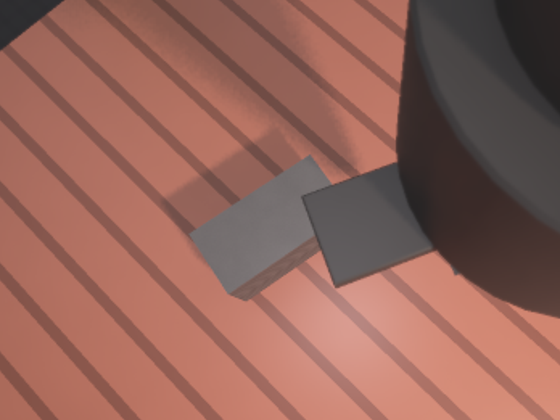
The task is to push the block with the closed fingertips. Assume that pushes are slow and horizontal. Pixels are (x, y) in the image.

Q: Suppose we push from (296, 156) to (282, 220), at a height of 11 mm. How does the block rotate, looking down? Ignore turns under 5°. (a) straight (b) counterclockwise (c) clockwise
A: c
